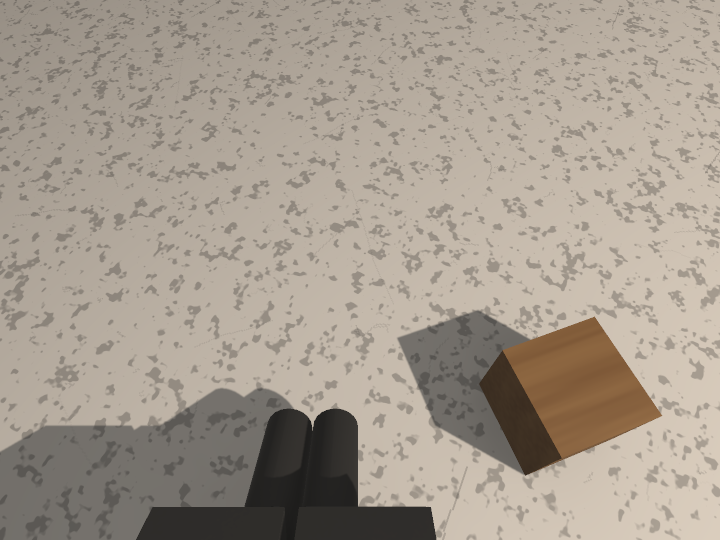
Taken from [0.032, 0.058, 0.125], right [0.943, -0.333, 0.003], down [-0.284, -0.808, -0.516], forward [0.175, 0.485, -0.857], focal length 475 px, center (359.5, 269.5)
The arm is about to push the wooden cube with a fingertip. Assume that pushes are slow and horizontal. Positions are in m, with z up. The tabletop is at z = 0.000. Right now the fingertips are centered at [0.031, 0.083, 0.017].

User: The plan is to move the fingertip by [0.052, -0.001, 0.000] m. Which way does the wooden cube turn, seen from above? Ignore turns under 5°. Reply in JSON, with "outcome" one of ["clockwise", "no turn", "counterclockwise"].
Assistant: {"outcome": "clockwise"}

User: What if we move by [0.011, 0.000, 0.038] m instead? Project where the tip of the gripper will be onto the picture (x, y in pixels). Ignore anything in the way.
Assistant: [362, 353]
